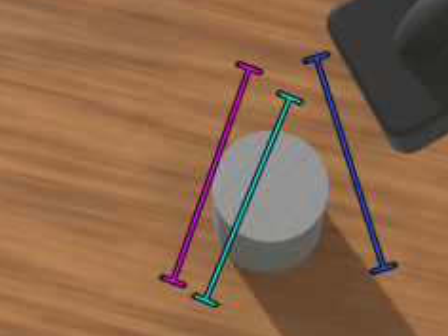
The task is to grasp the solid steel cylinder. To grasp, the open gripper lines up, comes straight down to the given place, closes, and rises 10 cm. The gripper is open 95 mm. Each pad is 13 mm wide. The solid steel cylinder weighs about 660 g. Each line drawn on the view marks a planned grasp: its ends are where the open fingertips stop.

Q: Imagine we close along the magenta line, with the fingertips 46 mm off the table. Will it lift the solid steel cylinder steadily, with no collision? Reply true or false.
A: false
